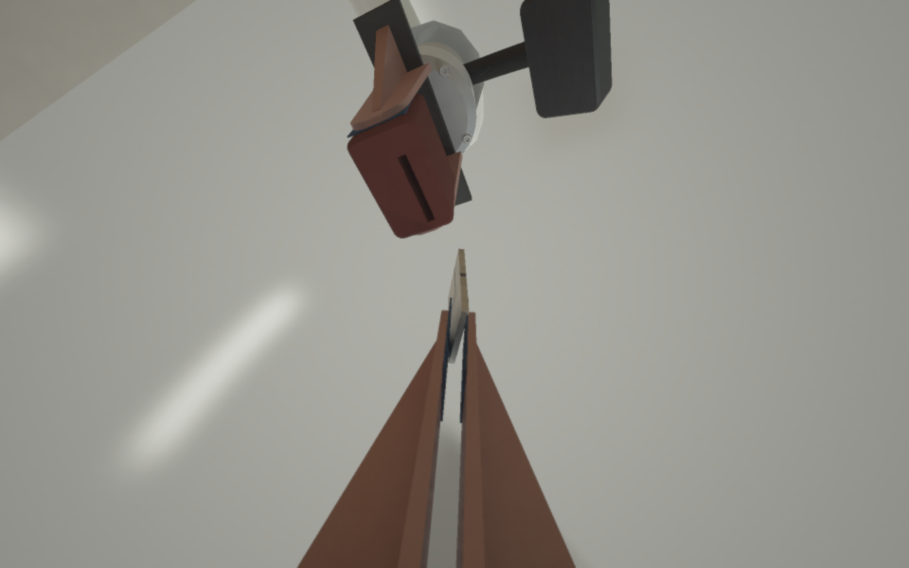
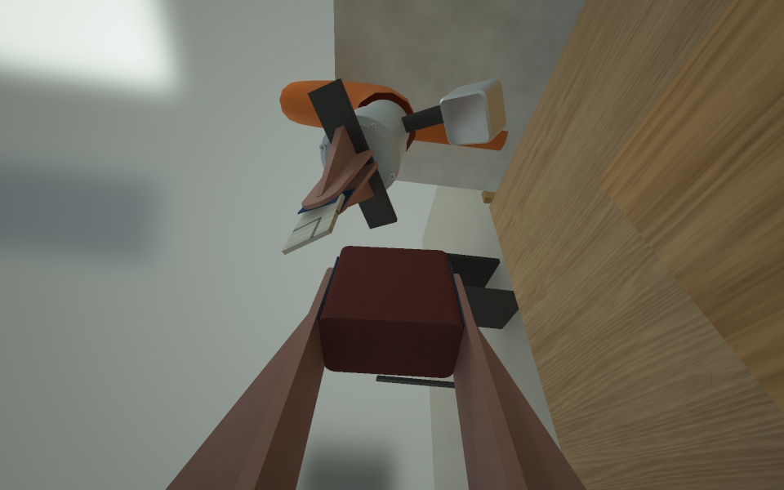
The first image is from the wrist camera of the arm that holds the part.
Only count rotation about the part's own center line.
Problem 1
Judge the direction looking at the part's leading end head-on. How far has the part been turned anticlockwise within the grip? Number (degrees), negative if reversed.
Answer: 7.5
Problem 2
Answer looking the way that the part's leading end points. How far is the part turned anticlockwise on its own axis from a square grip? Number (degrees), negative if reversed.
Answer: -7.5
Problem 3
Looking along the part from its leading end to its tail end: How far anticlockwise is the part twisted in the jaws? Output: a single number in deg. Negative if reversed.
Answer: 7.5
